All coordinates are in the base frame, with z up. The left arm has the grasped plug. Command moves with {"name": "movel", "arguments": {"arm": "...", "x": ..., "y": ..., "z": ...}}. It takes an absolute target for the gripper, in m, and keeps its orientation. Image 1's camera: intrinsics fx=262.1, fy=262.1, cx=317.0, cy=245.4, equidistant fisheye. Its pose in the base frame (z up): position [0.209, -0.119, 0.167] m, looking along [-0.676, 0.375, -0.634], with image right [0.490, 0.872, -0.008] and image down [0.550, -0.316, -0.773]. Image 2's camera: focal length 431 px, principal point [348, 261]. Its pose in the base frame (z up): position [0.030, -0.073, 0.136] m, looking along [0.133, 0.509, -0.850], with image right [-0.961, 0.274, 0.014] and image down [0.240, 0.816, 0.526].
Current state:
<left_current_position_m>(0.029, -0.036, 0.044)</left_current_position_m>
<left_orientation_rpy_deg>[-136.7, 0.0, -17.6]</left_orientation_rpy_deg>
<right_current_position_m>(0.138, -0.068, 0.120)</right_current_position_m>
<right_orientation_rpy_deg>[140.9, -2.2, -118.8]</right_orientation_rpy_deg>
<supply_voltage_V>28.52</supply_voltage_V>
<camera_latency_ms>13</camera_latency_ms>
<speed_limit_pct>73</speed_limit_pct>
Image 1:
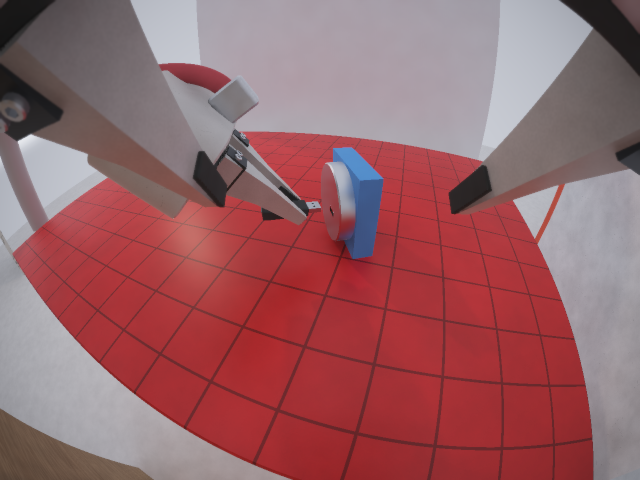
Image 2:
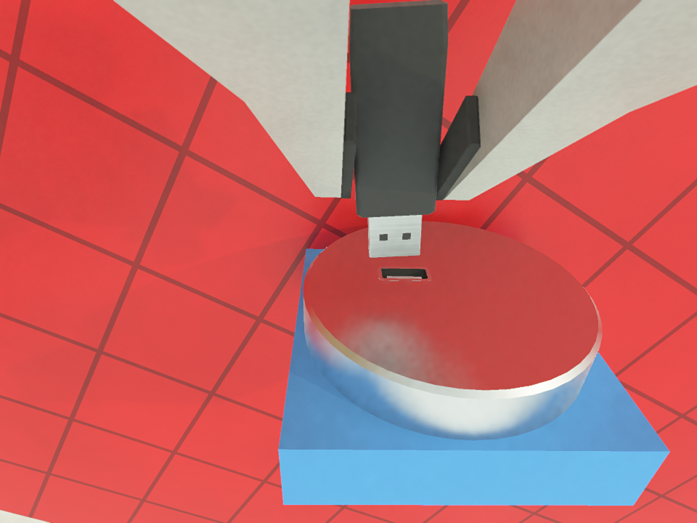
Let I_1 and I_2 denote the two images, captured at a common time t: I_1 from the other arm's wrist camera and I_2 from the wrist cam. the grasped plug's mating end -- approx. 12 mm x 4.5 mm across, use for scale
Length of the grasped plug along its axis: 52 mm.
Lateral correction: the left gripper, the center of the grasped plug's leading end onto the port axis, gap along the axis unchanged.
{"name": "movel", "arguments": {"arm": "left", "x": 0.024, "y": -0.034, "z": 0.034}}

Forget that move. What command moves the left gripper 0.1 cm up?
{"name": "movel", "arguments": {"arm": "left", "x": 0.029, "y": -0.036, "z": 0.045}}
